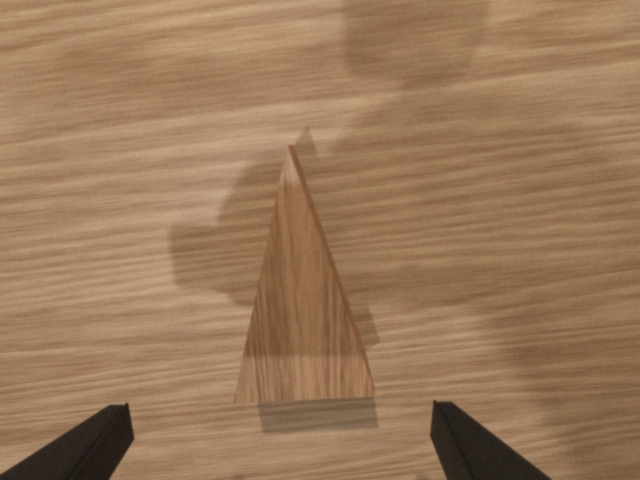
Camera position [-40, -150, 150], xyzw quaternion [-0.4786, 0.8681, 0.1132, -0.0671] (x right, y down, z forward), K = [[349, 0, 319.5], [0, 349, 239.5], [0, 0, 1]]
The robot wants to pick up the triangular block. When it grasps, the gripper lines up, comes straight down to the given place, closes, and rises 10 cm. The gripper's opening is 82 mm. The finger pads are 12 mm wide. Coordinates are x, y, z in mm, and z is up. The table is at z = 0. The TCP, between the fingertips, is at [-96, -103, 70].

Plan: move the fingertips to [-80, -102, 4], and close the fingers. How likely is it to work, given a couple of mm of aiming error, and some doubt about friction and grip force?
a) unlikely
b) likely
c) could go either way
b

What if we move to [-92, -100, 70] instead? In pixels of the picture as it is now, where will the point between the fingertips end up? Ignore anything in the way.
[266, 412]

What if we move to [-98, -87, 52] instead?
[251, 402]

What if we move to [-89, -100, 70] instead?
[258, 405]

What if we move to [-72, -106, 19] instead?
[268, 276]
